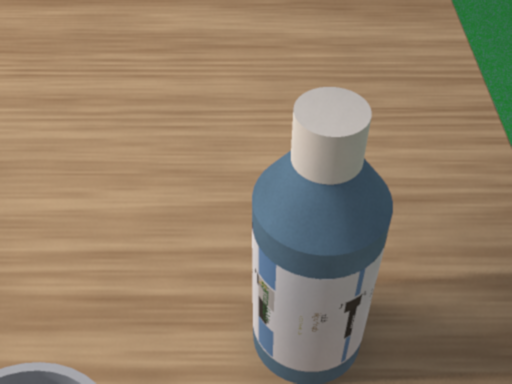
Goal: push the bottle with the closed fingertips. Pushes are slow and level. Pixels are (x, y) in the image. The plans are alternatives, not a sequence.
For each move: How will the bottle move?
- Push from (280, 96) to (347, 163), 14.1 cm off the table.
It starts to tip over.
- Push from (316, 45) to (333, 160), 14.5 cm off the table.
It starts to tip over.
